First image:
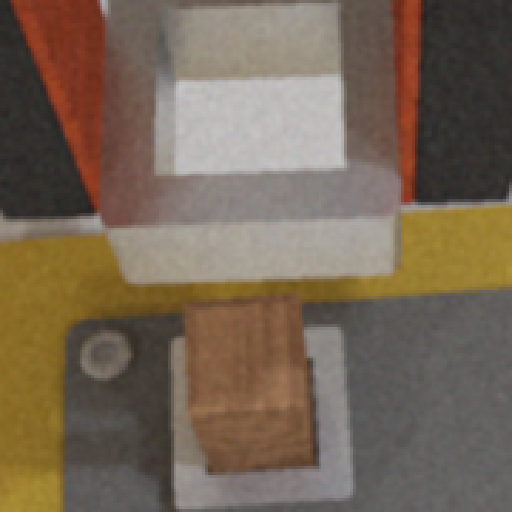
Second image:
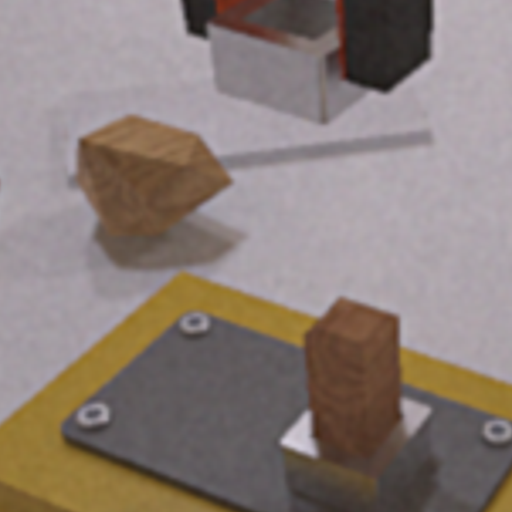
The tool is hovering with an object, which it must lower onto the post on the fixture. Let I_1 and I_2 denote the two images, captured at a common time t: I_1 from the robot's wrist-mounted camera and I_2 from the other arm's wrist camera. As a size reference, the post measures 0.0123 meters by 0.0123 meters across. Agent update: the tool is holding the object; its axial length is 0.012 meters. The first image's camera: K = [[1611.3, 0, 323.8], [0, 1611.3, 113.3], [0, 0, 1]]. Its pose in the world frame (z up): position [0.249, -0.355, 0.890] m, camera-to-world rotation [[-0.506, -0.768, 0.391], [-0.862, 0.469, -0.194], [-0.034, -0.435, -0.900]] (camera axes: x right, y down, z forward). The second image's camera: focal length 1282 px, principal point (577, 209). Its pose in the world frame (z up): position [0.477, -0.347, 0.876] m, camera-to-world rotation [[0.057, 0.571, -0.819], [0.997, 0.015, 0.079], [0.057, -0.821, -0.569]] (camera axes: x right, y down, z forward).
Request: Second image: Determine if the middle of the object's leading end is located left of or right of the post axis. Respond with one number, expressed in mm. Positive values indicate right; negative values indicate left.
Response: -5
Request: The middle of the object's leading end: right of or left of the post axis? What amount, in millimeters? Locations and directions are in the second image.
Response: Left, 5 mm
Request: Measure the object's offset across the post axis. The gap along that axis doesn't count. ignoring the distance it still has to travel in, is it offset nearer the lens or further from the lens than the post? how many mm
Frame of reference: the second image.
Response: further from the lens, 3 mm
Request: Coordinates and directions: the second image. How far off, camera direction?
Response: 3 mm too far from the camera.
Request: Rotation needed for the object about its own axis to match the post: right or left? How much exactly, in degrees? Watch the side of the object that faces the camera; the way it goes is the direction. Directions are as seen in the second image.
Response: Right, 2°
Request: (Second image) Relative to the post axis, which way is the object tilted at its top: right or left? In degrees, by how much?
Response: 0°
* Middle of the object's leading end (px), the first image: (260, 154)
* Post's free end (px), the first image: (242, 348)
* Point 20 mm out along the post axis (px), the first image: (225, 282)
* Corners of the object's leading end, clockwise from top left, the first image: (130, 42), (388, 31), (400, 275), (123, 286)
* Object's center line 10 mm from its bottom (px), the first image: (250, 97)
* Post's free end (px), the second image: (351, 318)
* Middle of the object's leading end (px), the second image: (308, 80)
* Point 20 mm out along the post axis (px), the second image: (346, 227)
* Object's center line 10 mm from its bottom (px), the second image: (304, 23)
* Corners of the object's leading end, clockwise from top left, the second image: (212, 91), (293, 38), (400, 70), (325, 127)
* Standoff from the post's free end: 47 mm
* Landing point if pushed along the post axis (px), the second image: (325, 311)
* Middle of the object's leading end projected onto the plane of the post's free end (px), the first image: (292, 341)
